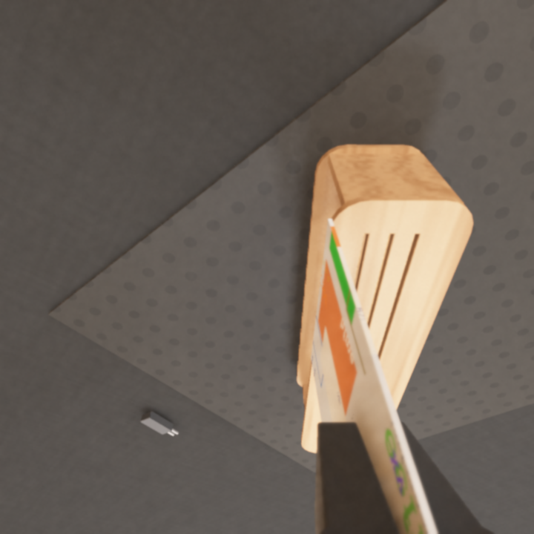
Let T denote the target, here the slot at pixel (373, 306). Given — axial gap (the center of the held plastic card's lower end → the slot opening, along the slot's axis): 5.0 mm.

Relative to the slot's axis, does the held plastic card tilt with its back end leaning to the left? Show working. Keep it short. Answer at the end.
Tip at (319, 299)
30 mm back along its center line: (340, 393)
If it were straight, that would be at (334, 393)
The difference has a component of 5.3 px to the right
At about 4.5 px/mm, that's 5.3 / 4.5 = 1.2 mm
Its back end leans asin(1.2 / 30) = 2° that way, so its tip points to the left
Answer: no
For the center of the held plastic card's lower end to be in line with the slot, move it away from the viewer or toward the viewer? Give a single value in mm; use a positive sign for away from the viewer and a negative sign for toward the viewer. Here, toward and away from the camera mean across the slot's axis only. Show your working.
Tip at (319, 299), slot at (373, 306)
Gap along the axis ≈ 5.0 mm
Pushed straight in, it lands at (317, 287)
Its miss has a component of 30.6 px toward the viewer
Scale that way ≈ 2.34 px/mm
Offset = 30.6 / 2.34 = 13.1 mm
Answer: 13.1
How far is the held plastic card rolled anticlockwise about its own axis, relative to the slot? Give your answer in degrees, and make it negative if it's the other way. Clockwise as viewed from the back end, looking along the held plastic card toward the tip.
0
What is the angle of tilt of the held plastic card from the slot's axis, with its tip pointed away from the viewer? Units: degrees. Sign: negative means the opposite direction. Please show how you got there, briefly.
Tip at (319, 299)
30 mm back along its center line: (340, 393)
If it were straight, that would be at (334, 393)
The difference has a component of 1.2 px away from the viewer
At about 2.53 px/mm, that's 1.2 / 2.53 = 0.5 mm
Its back end leans asin(0.5 / 30) = 1° that way, so its tip points toward the viewer
Answer: -1
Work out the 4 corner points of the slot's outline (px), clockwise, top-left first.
(389, 237), (393, 237), (361, 358), (357, 358)
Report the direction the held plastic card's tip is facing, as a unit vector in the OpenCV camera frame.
[-0.04, -0.63, 0.77]
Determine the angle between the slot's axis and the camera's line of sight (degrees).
47°
